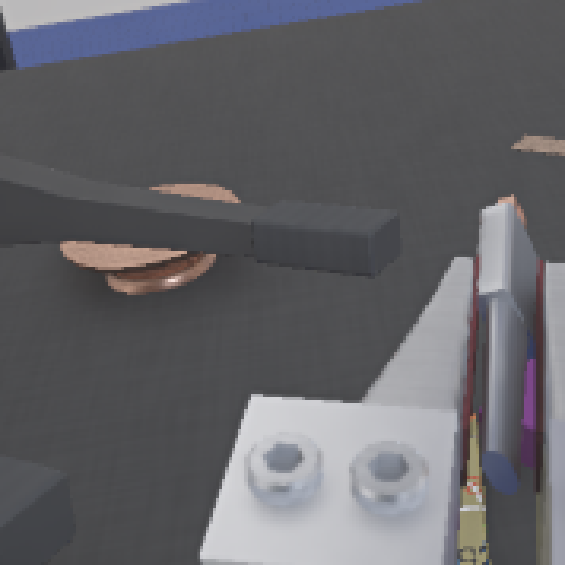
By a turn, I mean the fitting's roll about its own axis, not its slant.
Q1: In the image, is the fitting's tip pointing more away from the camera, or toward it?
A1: Away
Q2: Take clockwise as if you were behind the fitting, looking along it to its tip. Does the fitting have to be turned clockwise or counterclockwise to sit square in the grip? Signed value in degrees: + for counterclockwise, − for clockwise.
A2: -23
